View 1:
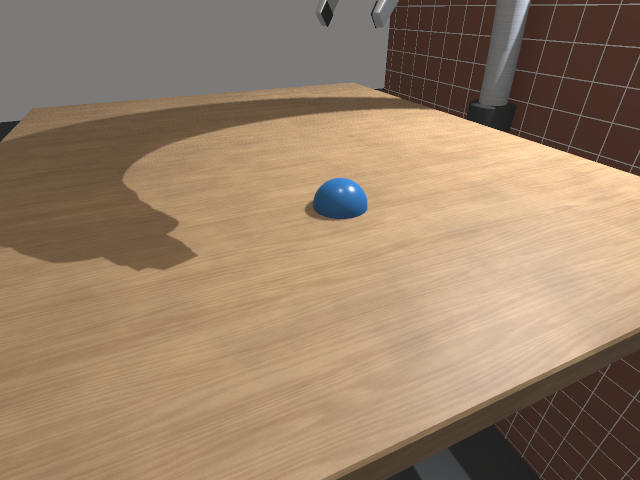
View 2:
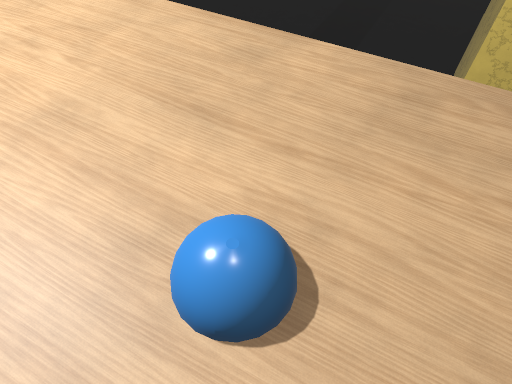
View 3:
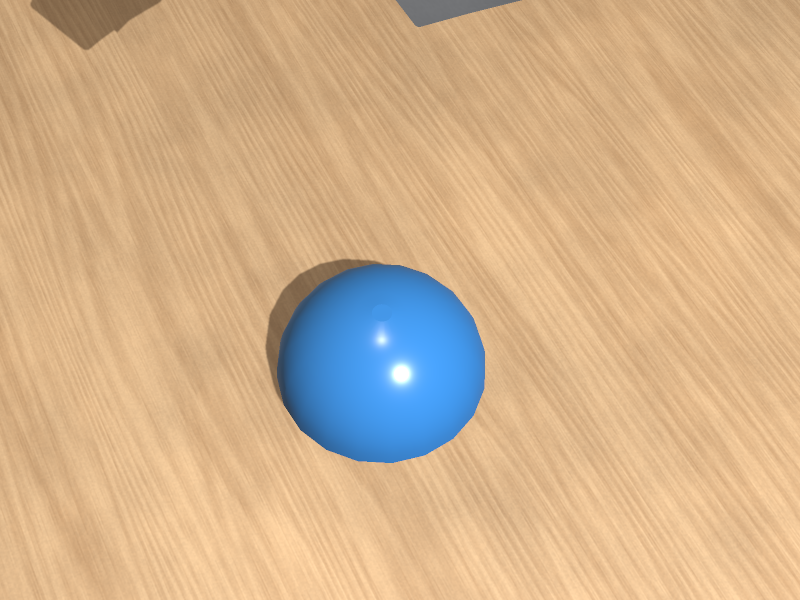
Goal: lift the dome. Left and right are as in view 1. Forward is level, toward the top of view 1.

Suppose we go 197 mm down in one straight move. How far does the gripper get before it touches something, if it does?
About 158 mm
